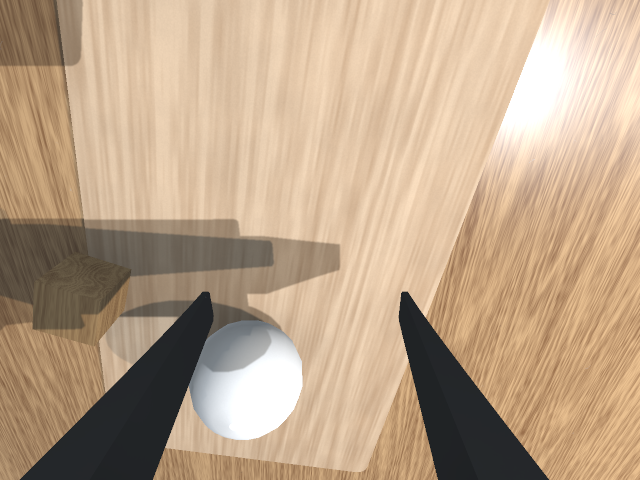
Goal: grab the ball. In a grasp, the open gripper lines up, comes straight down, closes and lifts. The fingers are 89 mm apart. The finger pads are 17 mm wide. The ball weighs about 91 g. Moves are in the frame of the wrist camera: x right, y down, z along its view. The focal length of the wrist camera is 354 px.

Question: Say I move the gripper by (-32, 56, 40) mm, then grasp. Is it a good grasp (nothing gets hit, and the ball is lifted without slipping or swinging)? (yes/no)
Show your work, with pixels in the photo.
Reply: Open fingertips: (177, 387) and (329, 388)
Their height above the table: 40 mm
Way in: clear.
The fingers overlap it by 26 mm from their tips.
Width at the pads: 63 mm
Once gripped, the pads press on it about 10° from head-on.
Weight: about 91 g
Center of mass: (247, 376), 1 mm horizontally from the middle of where it's gripped
The pads can hold that.
Answer: yes

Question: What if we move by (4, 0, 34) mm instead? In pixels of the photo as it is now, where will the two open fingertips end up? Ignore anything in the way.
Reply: (236, 293) and (393, 293)

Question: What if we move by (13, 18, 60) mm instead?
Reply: (260, 314) and (398, 314)

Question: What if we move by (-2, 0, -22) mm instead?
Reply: (190, 314) and (406, 314)
